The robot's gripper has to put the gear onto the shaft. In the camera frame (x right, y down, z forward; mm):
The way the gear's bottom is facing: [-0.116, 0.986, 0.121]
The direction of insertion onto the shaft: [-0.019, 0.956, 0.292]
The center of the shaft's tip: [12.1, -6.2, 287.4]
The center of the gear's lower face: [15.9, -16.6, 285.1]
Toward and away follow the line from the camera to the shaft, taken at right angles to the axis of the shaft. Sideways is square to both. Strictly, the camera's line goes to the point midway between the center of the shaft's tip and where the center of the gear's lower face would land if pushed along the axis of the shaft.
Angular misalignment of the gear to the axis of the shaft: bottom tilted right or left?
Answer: left

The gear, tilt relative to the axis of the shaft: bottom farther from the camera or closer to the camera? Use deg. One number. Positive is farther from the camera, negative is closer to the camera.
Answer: -10.2

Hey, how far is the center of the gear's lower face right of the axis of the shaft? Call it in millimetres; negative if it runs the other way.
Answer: 4

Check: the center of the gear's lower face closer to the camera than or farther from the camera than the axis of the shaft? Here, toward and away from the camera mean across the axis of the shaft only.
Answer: farther
